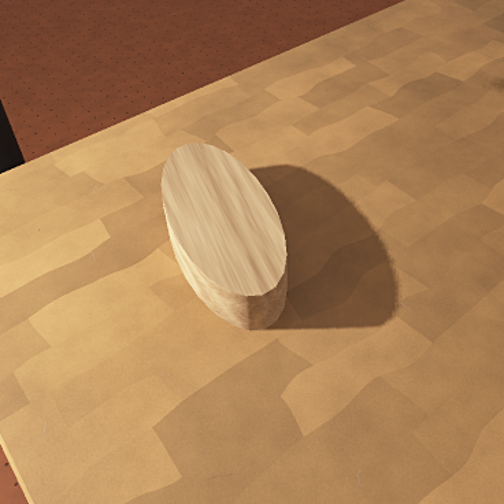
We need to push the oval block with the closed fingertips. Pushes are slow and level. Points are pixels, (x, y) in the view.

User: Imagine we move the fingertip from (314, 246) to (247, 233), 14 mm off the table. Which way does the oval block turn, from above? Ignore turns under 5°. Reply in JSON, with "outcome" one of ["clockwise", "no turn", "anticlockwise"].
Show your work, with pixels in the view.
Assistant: In the view, it goes mostly left.
The center of mass is at (221, 226).
The push's line passes through the center of mass.
Pushing left, through the center of mass, slides it with almost no turn.
Answer: {"outcome": "no turn"}
